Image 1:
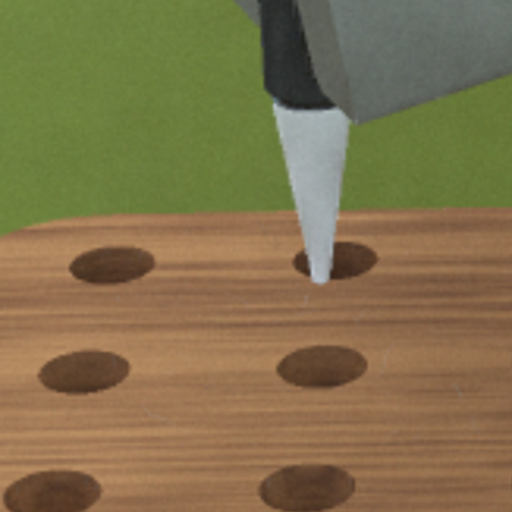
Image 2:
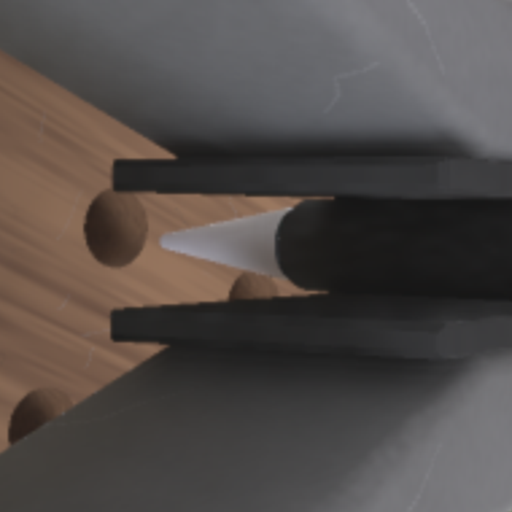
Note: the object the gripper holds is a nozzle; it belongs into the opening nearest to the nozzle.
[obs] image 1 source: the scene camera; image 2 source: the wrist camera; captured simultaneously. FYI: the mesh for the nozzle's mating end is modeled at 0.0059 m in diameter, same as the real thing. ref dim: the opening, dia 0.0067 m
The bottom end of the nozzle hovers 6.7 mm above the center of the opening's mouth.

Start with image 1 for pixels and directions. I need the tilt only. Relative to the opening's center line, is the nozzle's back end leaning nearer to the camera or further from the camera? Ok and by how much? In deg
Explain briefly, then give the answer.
Leading end at x=321, y=279
10 mm back along its center line: x=315, y=158
If it were straight, that would be at x=315, y=158
The difference has a component of 0.0 px nearer to the camera
At about 5.75 px/mm, that's 0.0 / 5.75 = 0.0 mm
Its back end leans asin(0.0 / 10) = 0° that way
Answer: 0°

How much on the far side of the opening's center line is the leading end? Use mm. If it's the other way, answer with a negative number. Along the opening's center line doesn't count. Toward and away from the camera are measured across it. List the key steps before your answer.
Image 1: leading end at x=321, y=279, opening at x=322, y=366
Image 2: leading end at x=165, y=241, opening at x=116, y=227
Let g be the gap along the axis, d the offset away from image 1's camera, and s the offset to the right in image 1
s ≈ 0.2 mm
In image 1 it looks 6.4 mm out along the axis: 0.88 g + 0.48 d = 6.4
In image 2 it looks 1.0 mm across the axis (down is positive): 0.95 d - 0.32 s = 1.0
Solving: g = 6.7 mm, d = 1.1 mm
Answer: 1.1
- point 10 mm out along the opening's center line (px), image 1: x=316, y=246
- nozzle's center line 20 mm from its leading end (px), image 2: x=351, y=245
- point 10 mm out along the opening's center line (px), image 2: x=199, y=229
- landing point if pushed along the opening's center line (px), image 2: x=110, y=239
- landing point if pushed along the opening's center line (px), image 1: x=324, y=359

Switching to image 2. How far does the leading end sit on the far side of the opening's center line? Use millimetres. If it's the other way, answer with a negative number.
-0.6
